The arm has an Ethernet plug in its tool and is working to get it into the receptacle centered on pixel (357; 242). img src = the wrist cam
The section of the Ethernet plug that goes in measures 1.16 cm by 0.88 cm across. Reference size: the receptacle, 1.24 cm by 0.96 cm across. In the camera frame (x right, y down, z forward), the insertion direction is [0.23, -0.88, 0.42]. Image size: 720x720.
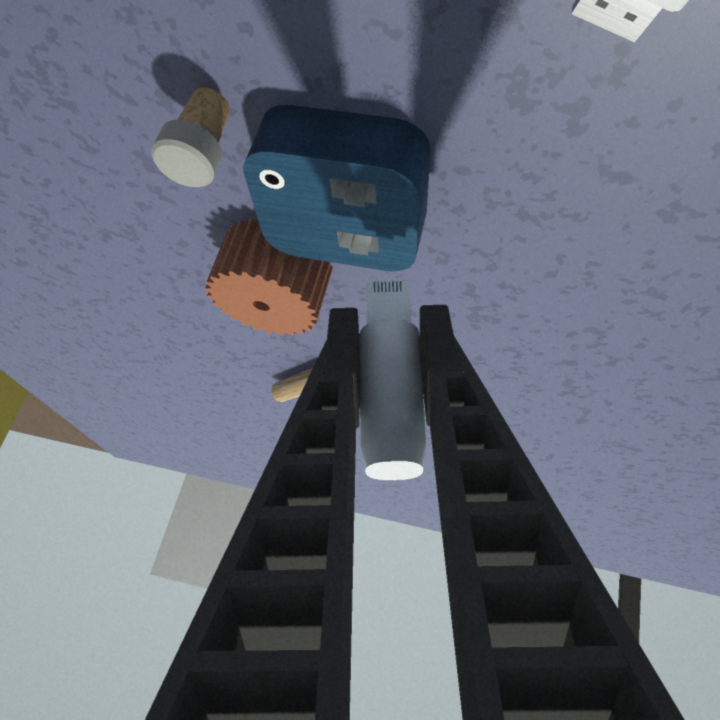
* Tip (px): (387, 287)
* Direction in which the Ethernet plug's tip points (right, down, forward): [-0.01, -0.86, 0.50]
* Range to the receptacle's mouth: 18.6 cm
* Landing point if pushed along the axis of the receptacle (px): (399, 238)
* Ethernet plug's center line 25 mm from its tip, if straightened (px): (367, 367)
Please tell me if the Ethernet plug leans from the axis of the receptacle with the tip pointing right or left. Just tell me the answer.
Left
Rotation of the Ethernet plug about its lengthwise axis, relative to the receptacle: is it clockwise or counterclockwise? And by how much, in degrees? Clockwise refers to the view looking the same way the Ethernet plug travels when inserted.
0 degrees
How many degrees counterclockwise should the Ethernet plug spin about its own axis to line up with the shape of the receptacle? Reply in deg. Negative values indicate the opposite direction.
0
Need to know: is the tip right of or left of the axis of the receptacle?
Right
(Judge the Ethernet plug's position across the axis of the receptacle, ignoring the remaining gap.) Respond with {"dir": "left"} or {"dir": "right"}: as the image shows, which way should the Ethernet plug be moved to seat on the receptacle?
{"dir": "left"}
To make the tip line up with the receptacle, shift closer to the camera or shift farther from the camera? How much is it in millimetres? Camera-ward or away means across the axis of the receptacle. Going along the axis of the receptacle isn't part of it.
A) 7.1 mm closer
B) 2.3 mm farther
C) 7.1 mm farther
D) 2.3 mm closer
C
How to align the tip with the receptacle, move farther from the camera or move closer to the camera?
Farther
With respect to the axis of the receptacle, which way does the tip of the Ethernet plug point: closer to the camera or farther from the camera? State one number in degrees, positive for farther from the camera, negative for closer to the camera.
6
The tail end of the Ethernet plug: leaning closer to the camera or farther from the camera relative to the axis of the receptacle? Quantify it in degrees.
6 degrees closer
